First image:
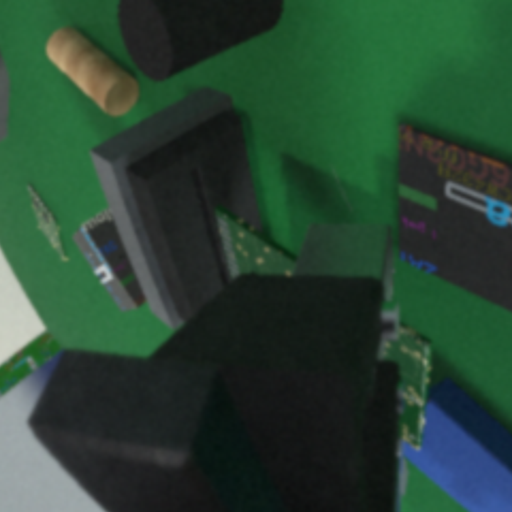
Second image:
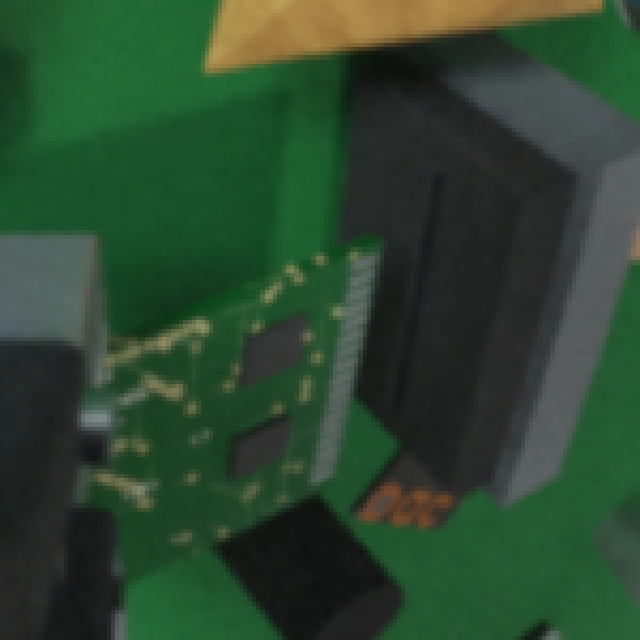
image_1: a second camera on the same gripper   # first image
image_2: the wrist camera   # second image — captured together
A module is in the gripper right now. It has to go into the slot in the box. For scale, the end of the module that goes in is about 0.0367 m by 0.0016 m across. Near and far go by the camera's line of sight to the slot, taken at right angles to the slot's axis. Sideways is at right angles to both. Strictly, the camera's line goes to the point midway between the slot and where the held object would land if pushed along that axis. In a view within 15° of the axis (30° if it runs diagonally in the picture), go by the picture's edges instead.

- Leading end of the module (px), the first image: (232, 268)
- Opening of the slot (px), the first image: (212, 232)
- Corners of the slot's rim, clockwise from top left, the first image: (192, 171), (198, 167), (230, 283), (224, 287)
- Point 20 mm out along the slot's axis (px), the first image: (267, 265)
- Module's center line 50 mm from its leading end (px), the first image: (405, 391)
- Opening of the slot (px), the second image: (414, 301)
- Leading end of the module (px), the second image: (352, 369)
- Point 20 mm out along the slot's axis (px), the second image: (278, 360)
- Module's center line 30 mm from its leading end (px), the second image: (123, 475)
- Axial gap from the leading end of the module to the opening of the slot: 14 mm
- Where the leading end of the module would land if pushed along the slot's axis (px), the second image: (444, 326)
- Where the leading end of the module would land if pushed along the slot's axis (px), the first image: (195, 245)
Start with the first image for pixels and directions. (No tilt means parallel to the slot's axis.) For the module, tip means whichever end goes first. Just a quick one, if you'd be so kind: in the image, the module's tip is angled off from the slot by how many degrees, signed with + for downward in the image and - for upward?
-4.0°
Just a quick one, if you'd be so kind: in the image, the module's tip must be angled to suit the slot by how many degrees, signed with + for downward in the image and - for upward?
+4.0°
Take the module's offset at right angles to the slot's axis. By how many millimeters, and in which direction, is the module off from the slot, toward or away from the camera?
3 mm toward the camera
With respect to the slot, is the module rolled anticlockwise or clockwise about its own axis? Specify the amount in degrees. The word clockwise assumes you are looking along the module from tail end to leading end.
0.0°
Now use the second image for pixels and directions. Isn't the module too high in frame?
No
